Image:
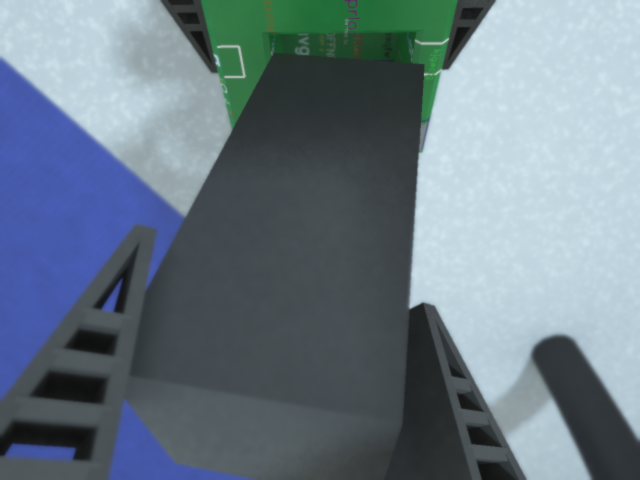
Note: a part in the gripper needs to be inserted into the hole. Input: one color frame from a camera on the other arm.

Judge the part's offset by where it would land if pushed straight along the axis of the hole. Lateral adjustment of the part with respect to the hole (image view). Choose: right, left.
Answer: Left
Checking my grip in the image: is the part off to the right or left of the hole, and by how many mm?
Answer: Right, 0.8 mm
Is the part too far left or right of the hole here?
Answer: right
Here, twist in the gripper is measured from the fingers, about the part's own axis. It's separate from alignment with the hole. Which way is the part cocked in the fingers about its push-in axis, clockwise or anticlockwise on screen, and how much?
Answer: anticlockwise, 31°
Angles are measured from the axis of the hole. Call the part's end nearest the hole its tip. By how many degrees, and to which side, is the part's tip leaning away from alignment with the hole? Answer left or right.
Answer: 9 degrees, right
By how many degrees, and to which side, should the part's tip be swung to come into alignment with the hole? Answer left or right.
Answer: 9 degrees, left
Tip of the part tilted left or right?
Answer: Right
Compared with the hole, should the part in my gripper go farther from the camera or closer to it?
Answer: It should go farther from the camera.
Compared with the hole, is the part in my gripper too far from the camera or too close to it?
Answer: It's too close to the camera.
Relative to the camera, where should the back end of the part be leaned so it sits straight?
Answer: Away from the camera
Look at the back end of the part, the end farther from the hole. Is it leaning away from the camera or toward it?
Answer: Toward it
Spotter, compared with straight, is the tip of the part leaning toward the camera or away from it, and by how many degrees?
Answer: Away from the camera, 9°
